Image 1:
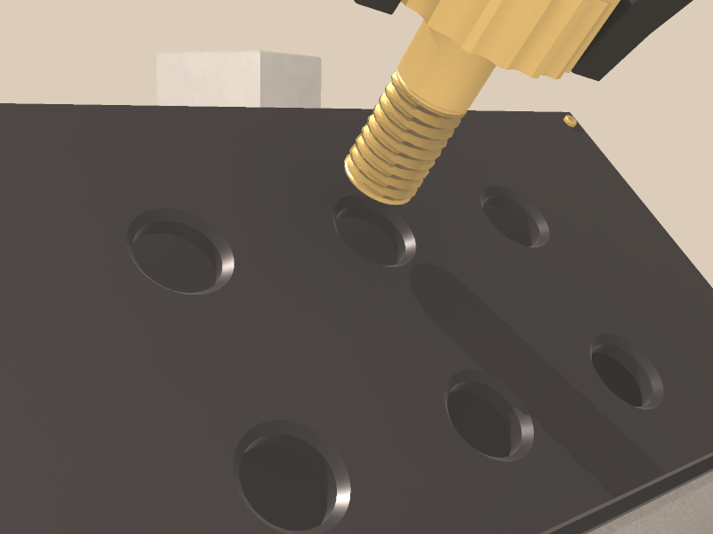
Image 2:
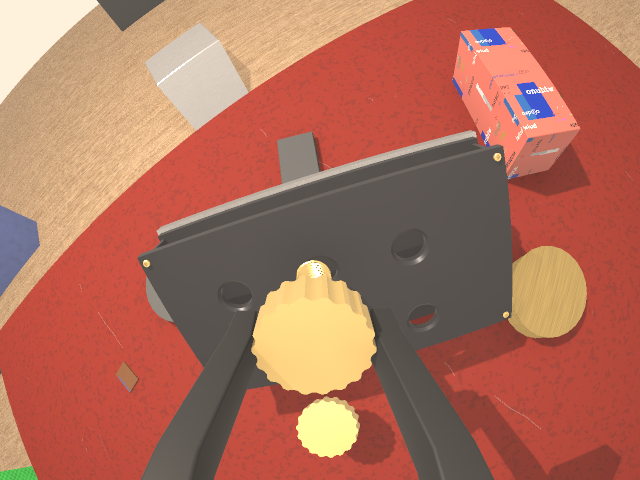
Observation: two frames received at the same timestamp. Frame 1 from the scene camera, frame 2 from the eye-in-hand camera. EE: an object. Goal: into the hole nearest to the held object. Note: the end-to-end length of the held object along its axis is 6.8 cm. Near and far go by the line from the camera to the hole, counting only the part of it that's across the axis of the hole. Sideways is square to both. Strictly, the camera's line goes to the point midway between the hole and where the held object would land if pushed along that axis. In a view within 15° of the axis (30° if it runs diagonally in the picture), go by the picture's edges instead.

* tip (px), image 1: (377, 180)
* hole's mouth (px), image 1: (374, 230)
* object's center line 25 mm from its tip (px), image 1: (424, 101)
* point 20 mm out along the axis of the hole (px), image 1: (412, 177)
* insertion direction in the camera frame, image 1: [-0.45, 0.62, 0.64]
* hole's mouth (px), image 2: (320, 273)
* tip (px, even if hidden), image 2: (313, 275)
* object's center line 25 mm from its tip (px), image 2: (313, 297)
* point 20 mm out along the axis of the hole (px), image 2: (321, 291)
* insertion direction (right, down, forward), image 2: [-0.01, -0.40, 0.92]
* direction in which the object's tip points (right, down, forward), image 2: [0.00, -0.32, 0.95]
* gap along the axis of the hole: 12 mm
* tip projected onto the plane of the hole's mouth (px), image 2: (313, 265)
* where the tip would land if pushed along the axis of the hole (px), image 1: (356, 211)

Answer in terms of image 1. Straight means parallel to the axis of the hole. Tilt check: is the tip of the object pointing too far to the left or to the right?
right

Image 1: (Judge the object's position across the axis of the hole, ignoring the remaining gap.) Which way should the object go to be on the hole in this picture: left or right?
right

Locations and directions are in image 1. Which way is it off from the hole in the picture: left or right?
Left

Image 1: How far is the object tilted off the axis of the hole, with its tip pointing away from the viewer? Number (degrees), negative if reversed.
-4

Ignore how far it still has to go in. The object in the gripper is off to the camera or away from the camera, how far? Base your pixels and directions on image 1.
Away from the camera, 2 mm.

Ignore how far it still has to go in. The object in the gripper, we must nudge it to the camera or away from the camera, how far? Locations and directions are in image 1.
To the camera, 2 mm.

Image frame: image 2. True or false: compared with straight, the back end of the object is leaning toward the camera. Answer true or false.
true

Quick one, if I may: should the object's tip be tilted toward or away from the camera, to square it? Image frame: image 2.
Toward
